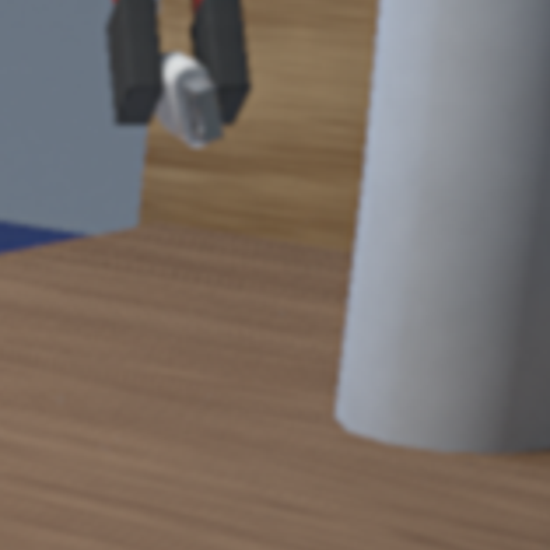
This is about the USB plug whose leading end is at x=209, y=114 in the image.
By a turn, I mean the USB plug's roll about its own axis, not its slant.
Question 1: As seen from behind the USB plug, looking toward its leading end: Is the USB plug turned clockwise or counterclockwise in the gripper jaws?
Clockwise
